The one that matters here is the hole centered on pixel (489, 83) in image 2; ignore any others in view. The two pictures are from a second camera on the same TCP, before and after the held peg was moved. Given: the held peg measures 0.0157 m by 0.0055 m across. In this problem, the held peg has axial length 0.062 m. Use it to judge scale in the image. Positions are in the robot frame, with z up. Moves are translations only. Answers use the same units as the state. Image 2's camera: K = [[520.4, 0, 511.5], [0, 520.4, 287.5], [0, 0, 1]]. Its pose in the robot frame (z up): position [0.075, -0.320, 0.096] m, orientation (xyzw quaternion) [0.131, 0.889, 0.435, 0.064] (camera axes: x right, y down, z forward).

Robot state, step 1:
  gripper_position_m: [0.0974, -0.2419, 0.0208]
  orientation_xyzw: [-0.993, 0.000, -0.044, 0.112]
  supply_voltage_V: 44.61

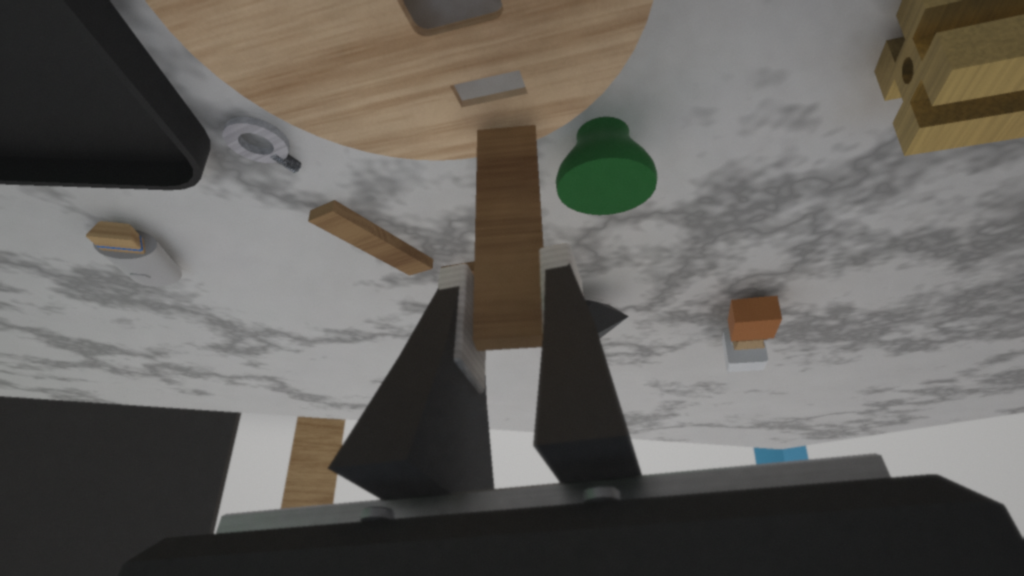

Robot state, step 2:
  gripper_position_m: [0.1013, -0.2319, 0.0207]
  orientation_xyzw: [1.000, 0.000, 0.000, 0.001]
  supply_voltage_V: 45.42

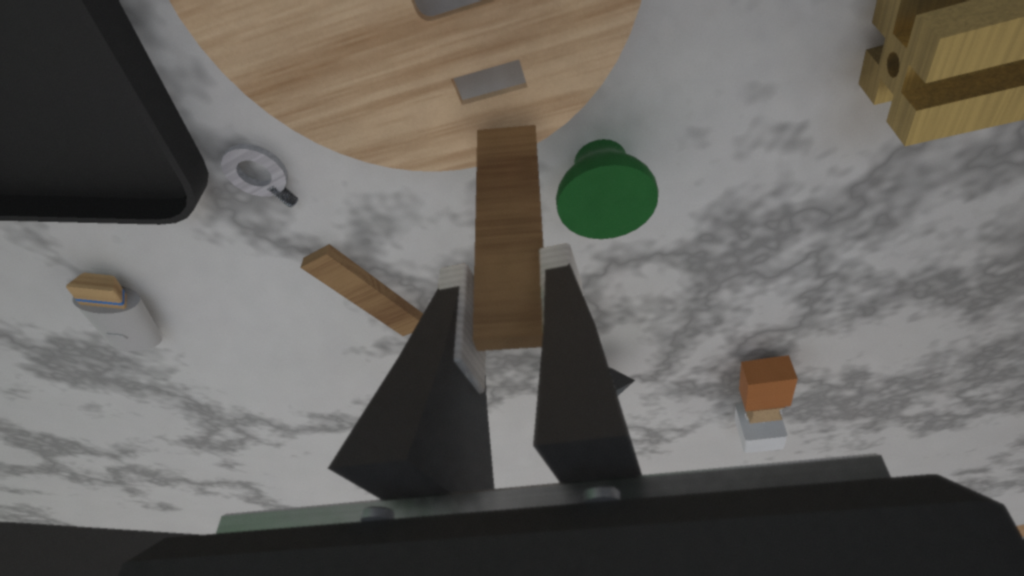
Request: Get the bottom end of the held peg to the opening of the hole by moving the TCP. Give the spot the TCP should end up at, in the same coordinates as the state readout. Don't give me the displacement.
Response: [0.1015, -0.2464, 0.0182]
